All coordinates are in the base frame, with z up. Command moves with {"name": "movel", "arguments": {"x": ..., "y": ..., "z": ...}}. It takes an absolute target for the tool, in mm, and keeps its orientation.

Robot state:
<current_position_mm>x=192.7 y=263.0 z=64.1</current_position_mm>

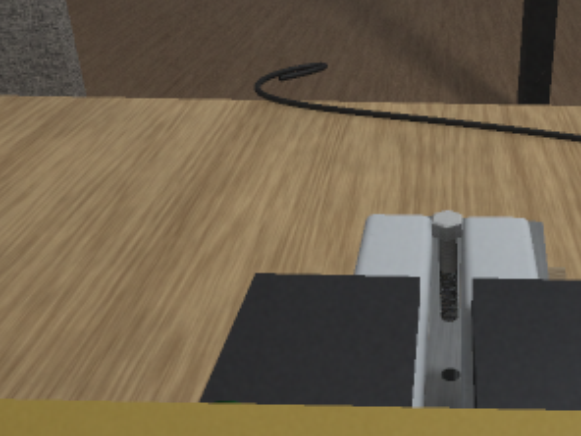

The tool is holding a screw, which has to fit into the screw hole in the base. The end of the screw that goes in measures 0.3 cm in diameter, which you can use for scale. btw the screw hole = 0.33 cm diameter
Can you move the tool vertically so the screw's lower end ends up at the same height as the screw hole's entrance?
{"name": "movel", "arguments": {"x": 192.7, "y": 263.0, "z": 54.0}}

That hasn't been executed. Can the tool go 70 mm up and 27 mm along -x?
{"name": "movel", "arguments": {"x": 165.7, "y": 263.0, "z": 134.1}}
